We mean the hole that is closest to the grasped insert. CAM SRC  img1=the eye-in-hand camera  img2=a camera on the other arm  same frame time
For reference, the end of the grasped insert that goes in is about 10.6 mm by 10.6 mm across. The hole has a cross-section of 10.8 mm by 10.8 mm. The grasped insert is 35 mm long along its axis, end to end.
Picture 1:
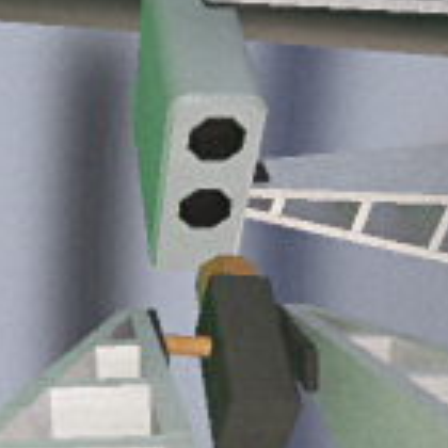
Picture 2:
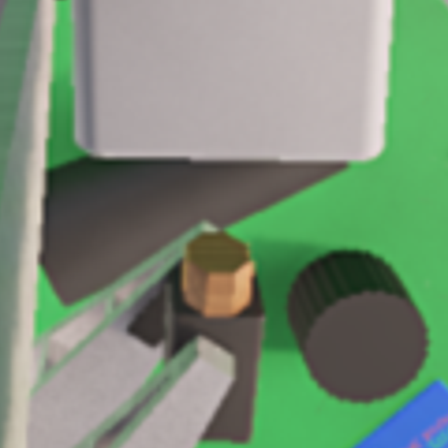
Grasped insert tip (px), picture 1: x=225, y=275
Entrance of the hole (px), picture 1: x=205, y=209
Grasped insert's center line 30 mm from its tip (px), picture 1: x=251, y=405
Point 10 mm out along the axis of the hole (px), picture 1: x=212, y=242
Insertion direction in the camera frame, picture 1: [-0.02, -0.68, 0.74]
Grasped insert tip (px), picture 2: x=218, y=252
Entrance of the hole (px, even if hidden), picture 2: x=249, y=129
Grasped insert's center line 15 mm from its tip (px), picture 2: x=212, y=324
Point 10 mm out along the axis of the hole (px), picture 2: x=248, y=183
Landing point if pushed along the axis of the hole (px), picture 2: x=220, y=128
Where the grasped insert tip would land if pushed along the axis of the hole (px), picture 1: x=207, y=191
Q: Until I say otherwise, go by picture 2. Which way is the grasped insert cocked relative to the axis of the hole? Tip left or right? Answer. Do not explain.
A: Right
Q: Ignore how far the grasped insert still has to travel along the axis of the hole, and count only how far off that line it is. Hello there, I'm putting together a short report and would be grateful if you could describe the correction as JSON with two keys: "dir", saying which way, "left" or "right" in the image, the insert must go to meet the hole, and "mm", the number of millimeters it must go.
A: {"dir": "right", "mm": 4.6}
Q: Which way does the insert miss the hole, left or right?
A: left
